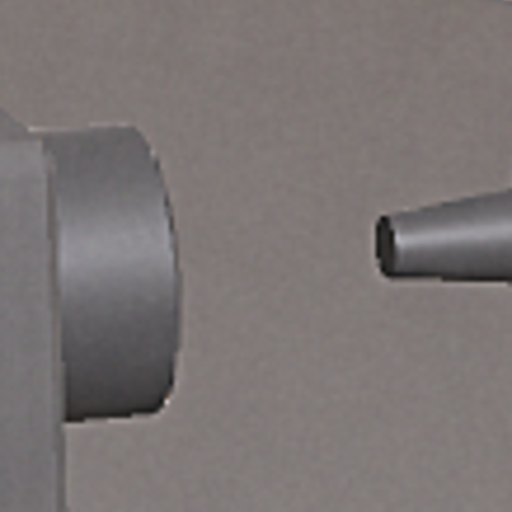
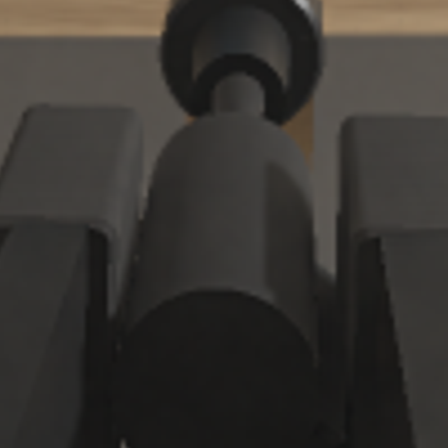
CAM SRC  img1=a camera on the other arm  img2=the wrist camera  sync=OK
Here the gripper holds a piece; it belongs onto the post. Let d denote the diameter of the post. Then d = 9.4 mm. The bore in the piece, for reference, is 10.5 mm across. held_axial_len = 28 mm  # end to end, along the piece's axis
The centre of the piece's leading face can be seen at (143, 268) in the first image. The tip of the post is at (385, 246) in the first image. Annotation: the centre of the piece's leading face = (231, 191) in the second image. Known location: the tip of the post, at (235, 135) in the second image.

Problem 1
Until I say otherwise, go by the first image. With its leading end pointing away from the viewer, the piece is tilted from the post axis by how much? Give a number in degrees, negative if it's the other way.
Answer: 0
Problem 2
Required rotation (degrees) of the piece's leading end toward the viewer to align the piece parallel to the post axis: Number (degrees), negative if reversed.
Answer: 0
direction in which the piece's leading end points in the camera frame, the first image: [0.97, -0.08, 0.23]
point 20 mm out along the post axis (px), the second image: (227, 244)
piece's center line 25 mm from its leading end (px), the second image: (217, 363)
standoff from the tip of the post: 0.011 m
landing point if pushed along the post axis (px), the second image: (235, 135)
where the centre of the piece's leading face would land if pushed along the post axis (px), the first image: (385, 246)
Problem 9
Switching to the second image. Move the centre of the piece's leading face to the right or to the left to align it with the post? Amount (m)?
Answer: 0.000 m
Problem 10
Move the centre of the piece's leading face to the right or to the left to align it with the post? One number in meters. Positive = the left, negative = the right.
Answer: 0.000
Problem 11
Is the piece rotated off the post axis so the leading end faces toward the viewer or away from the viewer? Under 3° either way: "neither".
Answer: neither
